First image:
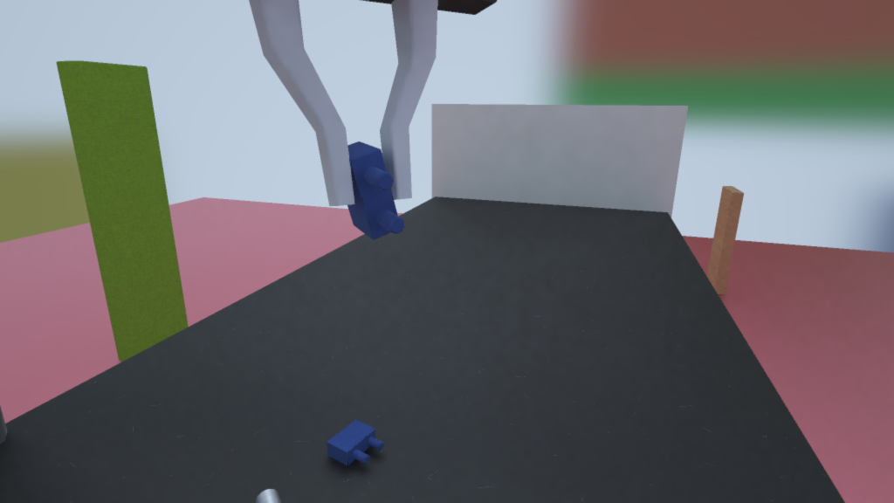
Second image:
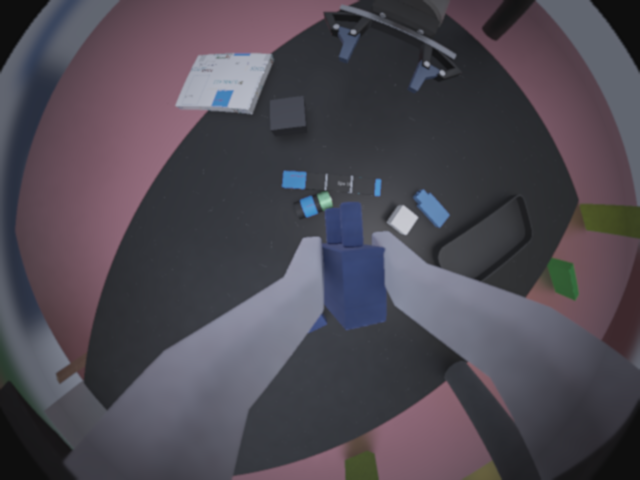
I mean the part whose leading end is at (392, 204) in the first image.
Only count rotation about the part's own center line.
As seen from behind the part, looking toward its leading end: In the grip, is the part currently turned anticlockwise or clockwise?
clockwise

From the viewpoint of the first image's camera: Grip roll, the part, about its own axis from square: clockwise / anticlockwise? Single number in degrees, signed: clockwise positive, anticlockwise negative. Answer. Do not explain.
-16

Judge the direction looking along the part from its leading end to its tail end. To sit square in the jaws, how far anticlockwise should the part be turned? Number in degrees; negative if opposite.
-16

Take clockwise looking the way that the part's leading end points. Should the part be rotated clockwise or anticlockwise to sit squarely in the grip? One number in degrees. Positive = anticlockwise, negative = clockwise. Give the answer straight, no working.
16
